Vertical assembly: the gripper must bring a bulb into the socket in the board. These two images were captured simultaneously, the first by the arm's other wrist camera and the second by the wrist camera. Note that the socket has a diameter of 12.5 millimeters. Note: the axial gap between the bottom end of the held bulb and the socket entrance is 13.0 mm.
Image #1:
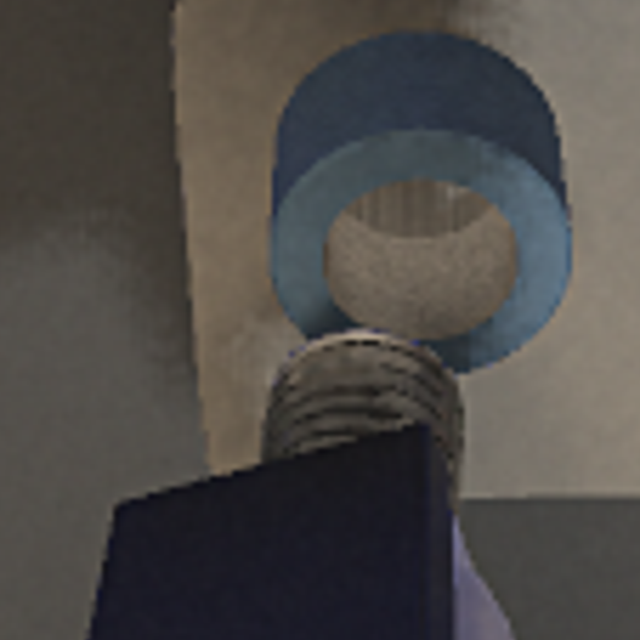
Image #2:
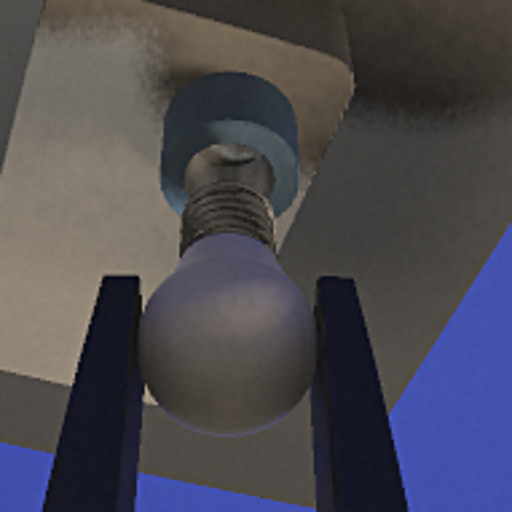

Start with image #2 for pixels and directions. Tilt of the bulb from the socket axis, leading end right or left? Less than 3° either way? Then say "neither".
neither

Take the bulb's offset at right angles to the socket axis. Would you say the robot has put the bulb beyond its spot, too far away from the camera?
No

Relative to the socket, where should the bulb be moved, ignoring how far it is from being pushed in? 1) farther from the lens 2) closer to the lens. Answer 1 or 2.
1

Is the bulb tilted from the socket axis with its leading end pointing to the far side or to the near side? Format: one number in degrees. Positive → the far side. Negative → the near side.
+4

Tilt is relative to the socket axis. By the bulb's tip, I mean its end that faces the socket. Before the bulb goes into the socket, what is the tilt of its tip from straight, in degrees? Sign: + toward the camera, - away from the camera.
-4°
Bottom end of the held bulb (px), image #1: (367, 402)
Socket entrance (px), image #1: (420, 261)
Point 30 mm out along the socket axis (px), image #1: (430, 576)
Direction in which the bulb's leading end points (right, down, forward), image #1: [0.07, -0.74, 0.67]
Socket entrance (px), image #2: (229, 180)
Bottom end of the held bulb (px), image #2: (228, 217)
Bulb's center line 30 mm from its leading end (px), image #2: (227, 377)
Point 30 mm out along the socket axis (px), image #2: (228, 332)
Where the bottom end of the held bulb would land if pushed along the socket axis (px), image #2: (229, 158)
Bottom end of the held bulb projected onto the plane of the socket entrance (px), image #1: (366, 278)

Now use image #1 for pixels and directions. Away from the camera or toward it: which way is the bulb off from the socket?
away

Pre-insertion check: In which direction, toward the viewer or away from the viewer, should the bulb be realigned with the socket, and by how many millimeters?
Toward the viewer, 1.2 mm
